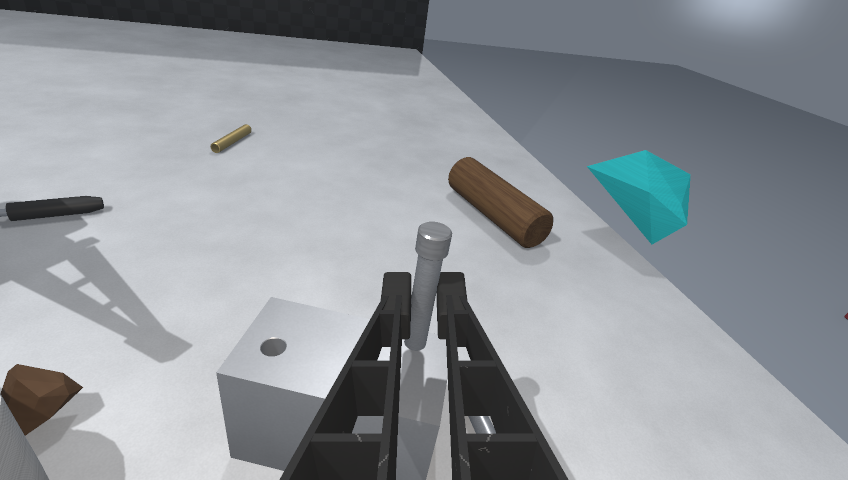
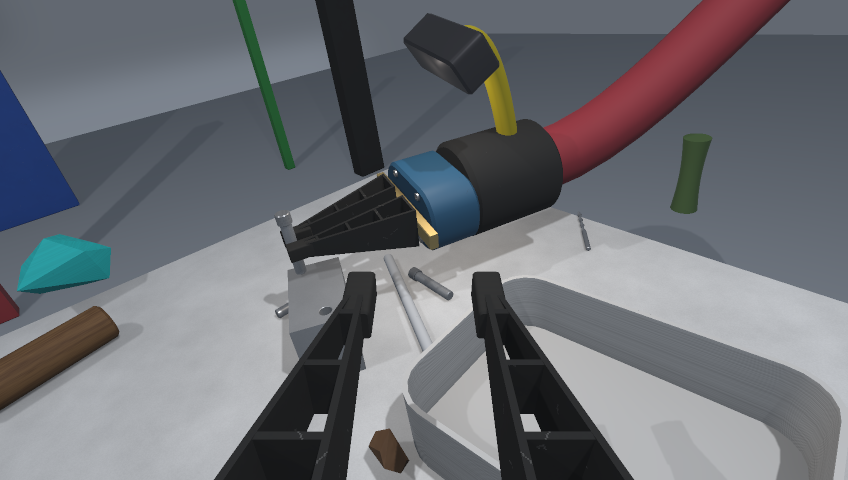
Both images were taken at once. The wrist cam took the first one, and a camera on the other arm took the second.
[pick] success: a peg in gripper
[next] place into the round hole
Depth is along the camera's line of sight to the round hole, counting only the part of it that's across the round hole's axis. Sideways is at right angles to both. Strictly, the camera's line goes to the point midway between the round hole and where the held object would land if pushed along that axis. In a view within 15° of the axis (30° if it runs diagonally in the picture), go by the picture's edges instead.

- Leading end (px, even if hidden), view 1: (414, 343)
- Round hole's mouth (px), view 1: (273, 346)
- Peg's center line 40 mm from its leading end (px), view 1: (433, 239)
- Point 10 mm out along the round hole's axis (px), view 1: (272, 323)
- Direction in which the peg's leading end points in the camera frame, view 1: [-0.14, 0.83, 0.54]
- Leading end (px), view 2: (301, 271)
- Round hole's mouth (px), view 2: (325, 310)
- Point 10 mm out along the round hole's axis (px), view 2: (321, 297)
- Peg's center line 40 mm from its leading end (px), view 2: (283, 217)
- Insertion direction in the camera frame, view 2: [0.13, 0.85, 0.52]
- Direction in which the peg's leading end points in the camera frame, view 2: [0.13, 0.85, 0.52]
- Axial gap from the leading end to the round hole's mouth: 3.3 mm
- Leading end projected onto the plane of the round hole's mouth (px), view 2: (302, 276)
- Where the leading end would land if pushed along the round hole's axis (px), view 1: (413, 350)

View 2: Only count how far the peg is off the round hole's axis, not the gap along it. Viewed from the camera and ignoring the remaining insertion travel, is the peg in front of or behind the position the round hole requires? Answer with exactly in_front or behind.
behind

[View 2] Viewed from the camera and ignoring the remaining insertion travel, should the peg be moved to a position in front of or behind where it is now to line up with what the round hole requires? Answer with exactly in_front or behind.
in_front

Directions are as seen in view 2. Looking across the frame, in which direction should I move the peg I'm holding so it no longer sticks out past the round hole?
To the right.

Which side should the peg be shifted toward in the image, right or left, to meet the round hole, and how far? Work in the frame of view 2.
Right, 6.2 mm
